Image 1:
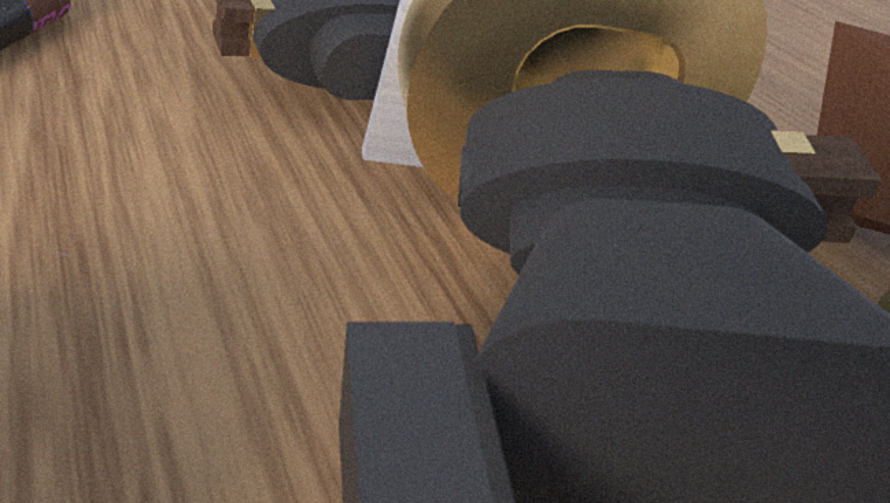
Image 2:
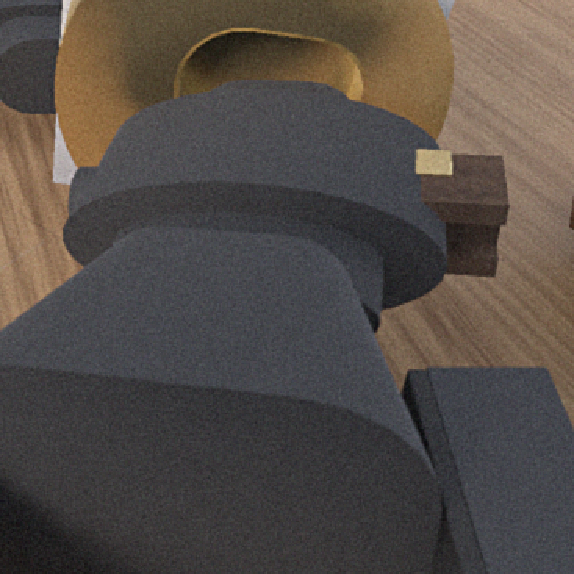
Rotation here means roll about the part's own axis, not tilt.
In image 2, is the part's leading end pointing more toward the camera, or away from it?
away

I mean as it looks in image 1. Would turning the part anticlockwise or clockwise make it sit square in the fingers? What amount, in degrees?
clockwise, 5°
